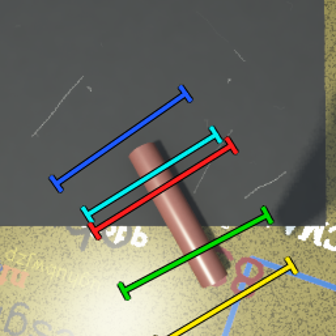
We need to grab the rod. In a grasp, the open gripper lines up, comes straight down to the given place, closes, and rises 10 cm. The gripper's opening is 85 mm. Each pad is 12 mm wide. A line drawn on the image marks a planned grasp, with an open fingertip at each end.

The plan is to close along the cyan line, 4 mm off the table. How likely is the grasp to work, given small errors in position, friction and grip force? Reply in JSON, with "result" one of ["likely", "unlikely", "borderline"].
{"result": "likely"}
